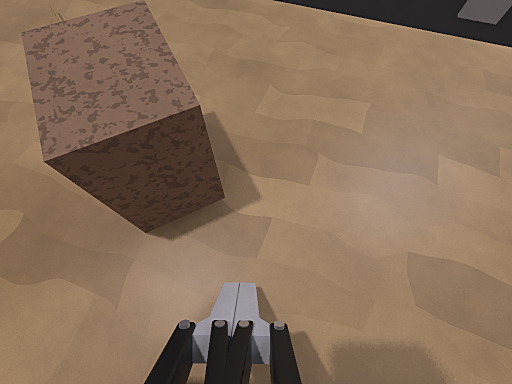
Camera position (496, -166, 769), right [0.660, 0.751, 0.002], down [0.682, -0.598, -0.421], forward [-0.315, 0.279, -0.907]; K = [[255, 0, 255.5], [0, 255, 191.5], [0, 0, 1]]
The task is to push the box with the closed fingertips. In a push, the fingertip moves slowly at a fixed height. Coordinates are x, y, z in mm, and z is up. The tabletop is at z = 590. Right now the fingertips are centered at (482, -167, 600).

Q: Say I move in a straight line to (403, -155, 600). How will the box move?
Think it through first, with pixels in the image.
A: The push goes from (239, 292) to (182, 193).
In the image, it goes mostly up.
The center of mass is at (144, 132). Projected to the push's height, it's at (164, 164).
The push's line passes through the center of mass.
Pushing up, through the center of mass, slides it with almost no turn.
Answer: It slides along with almost no turn.
